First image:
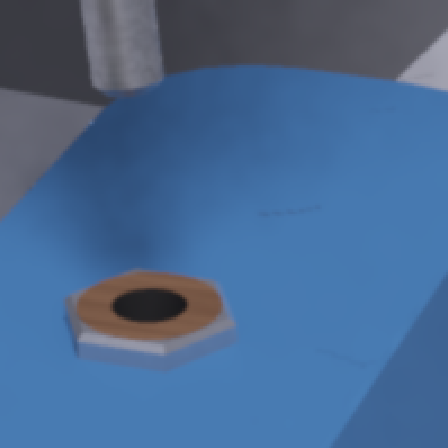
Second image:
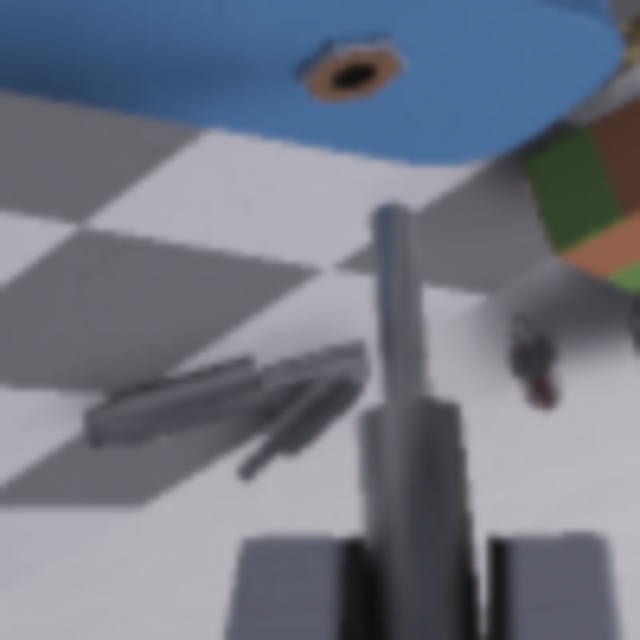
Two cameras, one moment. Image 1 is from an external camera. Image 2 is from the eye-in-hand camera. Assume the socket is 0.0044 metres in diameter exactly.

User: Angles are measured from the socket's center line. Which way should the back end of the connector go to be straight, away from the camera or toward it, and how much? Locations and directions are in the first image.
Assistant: Toward the camera, 9.2 degrees.
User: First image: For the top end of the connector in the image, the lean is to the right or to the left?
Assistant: left
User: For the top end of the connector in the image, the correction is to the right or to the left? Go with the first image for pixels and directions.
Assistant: right
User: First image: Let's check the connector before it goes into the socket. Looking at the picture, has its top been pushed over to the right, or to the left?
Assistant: Left
